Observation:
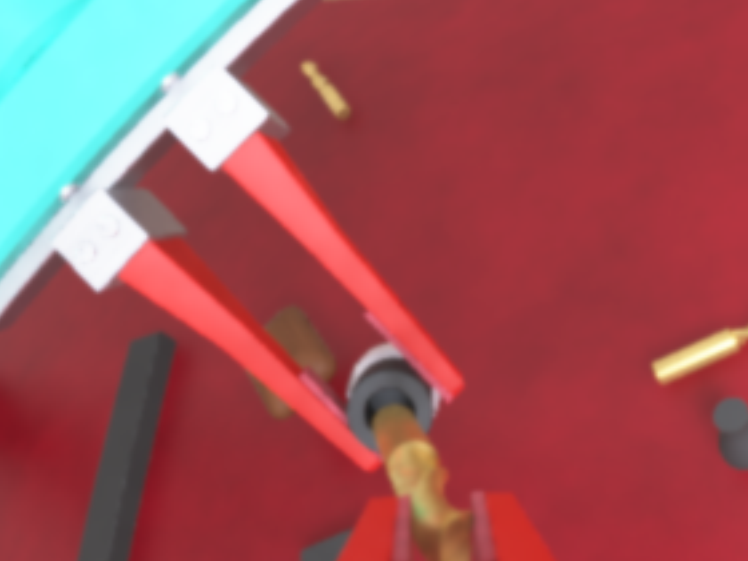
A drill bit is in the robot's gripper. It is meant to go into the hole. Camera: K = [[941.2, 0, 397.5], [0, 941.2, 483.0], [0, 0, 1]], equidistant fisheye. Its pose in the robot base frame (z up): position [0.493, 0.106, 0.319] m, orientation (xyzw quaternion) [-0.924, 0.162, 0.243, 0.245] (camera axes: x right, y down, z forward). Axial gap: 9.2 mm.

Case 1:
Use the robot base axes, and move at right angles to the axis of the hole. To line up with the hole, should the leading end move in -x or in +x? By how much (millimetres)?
0.7 mm -x
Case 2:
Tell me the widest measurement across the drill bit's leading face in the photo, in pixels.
35
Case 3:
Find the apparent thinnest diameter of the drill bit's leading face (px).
34
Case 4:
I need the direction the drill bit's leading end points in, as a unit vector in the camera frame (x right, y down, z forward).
[-0.11, -0.28, 0.95]
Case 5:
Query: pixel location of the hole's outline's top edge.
x=389, y=389
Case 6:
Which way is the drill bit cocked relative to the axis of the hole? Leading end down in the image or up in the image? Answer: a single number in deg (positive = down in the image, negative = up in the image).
0
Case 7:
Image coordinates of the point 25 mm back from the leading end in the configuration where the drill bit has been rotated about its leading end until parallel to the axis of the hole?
x=389, y=454
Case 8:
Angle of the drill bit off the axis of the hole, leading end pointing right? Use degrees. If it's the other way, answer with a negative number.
-8
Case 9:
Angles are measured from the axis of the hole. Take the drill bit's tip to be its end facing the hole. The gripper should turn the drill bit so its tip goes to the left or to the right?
So the tip goes to the right.
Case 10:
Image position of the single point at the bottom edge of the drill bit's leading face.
x=394, y=442
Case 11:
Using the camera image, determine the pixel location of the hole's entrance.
x=389, y=413
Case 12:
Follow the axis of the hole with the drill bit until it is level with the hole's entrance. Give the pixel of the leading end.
x=395, y=416
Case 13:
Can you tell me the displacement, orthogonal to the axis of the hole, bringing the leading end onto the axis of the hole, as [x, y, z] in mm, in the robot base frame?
[-0.7, 0.7, 1.1]
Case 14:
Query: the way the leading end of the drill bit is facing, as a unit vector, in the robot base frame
[-0.33, 0.76, -0.56]
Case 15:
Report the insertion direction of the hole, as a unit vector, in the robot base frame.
[-0.21, 0.73, -0.64]
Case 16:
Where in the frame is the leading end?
x=394, y=425
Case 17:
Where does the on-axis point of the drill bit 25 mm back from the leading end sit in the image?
x=408, y=454
